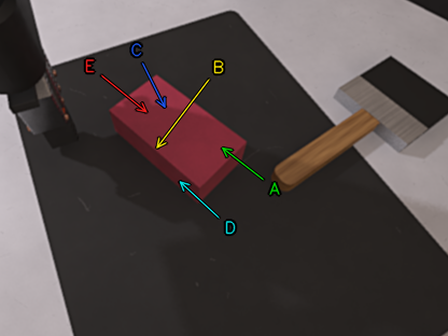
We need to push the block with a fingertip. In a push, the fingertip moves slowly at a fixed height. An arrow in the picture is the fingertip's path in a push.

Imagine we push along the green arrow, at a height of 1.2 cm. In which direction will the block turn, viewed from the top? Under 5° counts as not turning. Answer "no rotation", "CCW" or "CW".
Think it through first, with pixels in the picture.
The push goes from [263, 179] to [222, 148].
In the picture, it goes mostly left.
The center of mass is at [176, 135].
The push's line passes above the center of mass.
Pushing left, above the center of mass, turns it counterclockwise.
Answer: CCW
